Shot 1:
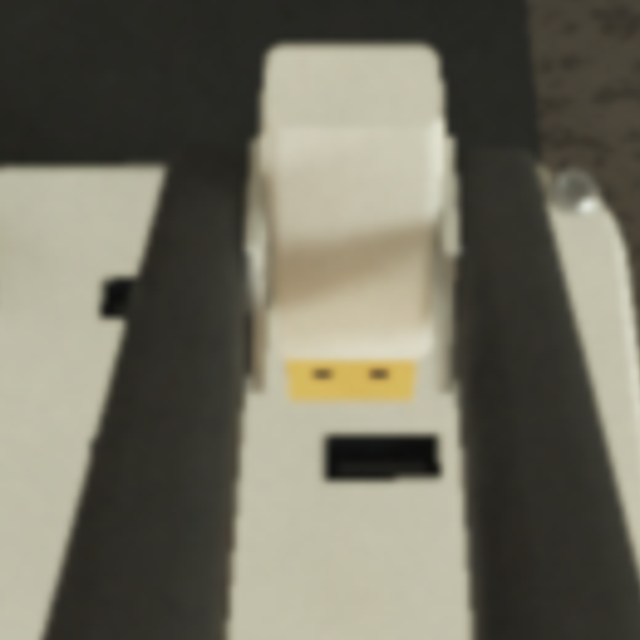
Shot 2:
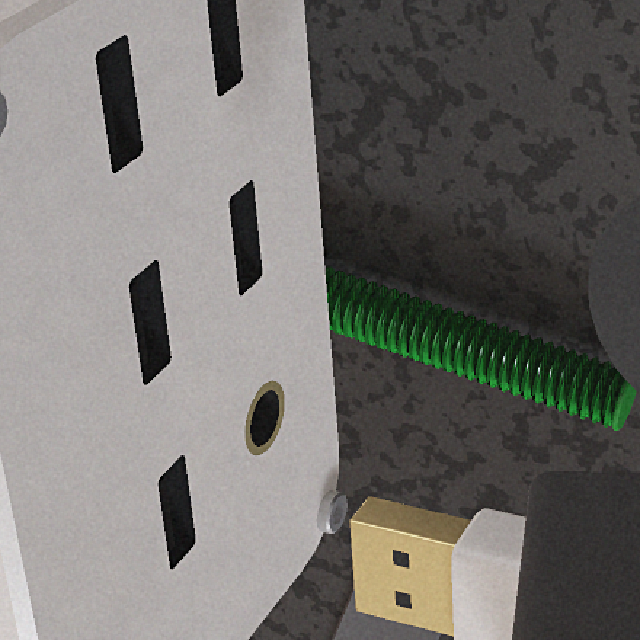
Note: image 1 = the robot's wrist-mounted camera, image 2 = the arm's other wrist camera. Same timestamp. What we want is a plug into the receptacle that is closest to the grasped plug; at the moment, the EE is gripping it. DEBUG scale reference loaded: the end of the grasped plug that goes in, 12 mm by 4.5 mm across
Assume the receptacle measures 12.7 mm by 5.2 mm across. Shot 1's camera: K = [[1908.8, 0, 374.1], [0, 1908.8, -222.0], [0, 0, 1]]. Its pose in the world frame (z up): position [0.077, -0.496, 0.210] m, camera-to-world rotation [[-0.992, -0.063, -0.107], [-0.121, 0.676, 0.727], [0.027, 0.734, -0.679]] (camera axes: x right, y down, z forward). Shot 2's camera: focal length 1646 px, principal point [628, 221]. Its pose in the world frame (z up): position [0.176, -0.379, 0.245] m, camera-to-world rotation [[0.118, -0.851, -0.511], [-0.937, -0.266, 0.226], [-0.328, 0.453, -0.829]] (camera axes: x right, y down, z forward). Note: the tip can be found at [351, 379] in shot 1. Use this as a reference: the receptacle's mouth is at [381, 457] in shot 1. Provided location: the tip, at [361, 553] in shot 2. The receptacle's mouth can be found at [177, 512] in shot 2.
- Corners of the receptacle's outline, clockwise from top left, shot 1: [321, 434], [440, 432], [442, 480], [321, 482]
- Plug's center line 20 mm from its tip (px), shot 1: [351, 276]
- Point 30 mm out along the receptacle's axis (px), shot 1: [388, 324]
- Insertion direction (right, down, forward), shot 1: [-0.02, 0.68, 0.73]
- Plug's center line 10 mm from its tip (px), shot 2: [450, 575]
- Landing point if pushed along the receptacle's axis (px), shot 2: [160, 501]
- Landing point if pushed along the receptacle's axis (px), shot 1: [348, 482]

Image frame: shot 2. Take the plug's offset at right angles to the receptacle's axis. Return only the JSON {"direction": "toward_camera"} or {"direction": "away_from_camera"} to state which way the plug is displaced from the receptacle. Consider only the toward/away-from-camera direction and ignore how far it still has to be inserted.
{"direction": "toward_camera"}

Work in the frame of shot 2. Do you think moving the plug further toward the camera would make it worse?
Yes

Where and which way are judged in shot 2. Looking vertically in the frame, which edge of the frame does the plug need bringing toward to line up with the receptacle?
The bottom edge

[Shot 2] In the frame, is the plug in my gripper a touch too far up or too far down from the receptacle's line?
up

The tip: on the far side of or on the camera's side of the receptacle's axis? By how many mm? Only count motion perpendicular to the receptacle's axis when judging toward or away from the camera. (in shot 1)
2.9 mm to the camera's side
